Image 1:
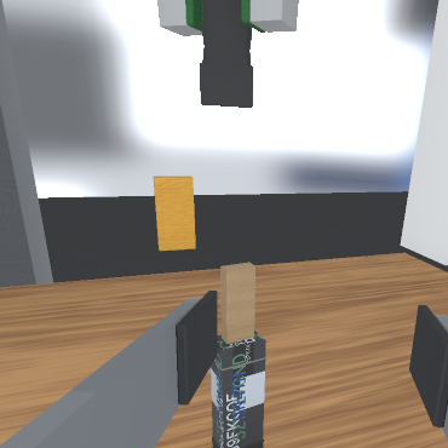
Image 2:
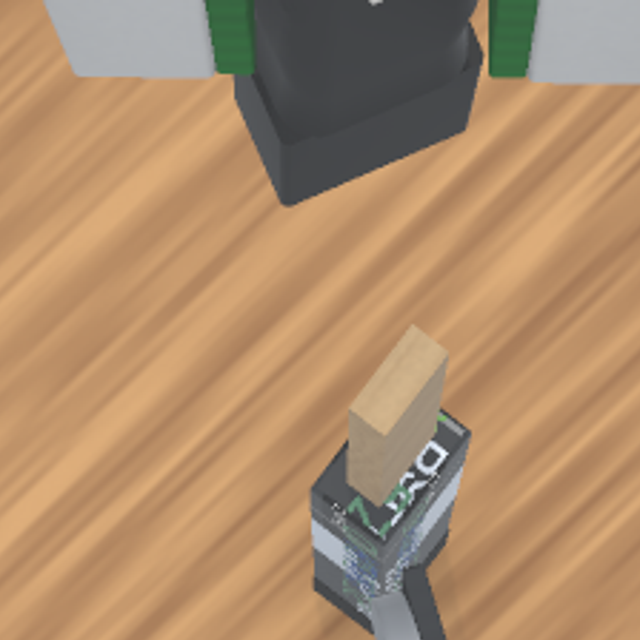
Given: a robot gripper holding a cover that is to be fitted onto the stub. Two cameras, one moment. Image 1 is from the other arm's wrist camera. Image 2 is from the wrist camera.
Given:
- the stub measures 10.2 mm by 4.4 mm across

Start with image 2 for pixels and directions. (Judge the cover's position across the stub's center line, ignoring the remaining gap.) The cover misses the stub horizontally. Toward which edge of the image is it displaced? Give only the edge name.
left
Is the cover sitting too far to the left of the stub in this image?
Yes
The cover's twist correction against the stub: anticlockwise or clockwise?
The twist correction is anticlockwise.
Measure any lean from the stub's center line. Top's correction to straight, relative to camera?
3° away from the camera.
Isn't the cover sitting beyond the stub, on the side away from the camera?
Yes
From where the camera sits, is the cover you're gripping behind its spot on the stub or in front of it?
Behind
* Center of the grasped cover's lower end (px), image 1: [227, 106]
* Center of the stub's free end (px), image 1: [238, 266]
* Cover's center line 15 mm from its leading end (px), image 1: [227, 45]
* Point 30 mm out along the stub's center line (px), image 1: [238, 168]
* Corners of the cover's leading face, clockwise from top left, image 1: [200, 104], [204, 104], [253, 107], [252, 108]
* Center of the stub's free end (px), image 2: [399, 380]
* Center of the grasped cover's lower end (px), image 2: [351, 112]
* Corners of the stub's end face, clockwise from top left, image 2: [412, 323], [449, 352], [385, 436], [348, 407]
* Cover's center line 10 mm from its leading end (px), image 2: [357, 42]
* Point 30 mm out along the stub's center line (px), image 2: [412, 251]
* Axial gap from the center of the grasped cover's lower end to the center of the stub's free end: 46.5 mm
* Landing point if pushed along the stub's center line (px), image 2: [348, 351]
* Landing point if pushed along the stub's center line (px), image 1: [228, 261]
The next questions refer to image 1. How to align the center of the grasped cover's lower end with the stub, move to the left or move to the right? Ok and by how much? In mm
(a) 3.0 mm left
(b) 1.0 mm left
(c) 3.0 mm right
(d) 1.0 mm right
c
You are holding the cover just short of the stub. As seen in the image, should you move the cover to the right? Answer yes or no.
Yes
